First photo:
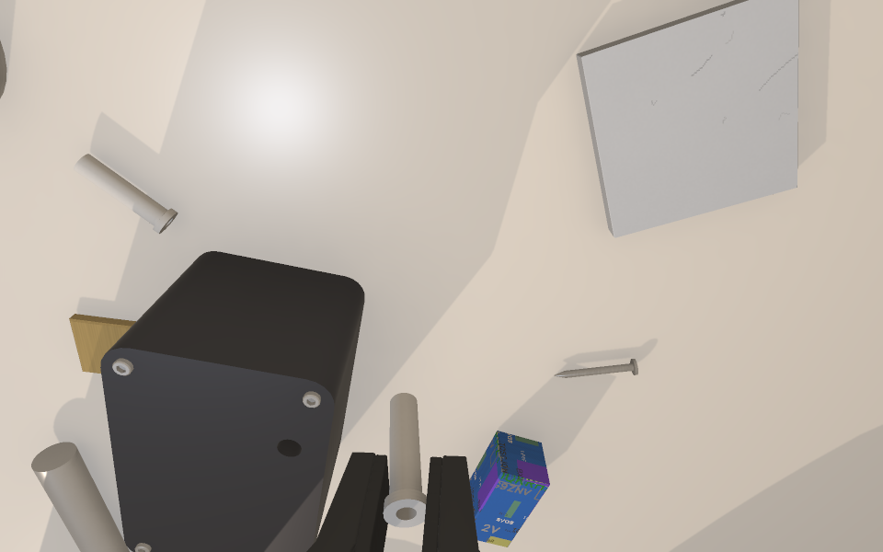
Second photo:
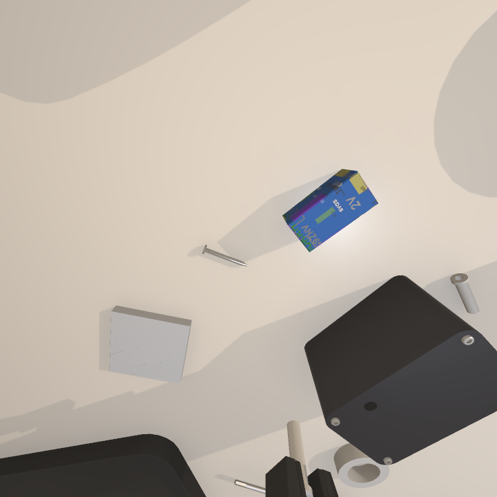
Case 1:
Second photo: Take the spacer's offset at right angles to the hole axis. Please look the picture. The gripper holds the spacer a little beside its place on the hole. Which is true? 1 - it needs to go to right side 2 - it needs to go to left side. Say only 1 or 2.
1
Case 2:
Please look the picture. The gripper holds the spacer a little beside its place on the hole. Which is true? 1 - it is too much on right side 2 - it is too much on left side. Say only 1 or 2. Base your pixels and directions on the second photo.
2
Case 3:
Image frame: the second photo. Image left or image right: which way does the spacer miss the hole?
Image left
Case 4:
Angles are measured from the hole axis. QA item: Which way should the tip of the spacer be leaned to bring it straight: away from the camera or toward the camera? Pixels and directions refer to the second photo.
The tip should be leaned 6° toward the camera.
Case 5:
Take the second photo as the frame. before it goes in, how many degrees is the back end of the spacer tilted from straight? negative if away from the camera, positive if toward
+6°
